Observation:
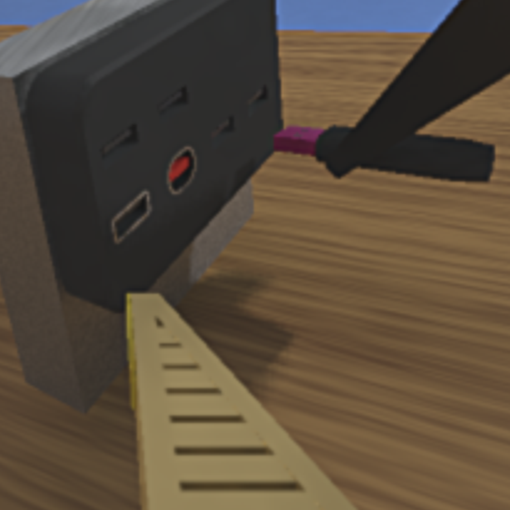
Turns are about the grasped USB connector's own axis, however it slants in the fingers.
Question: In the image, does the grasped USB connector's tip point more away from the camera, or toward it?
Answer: Away
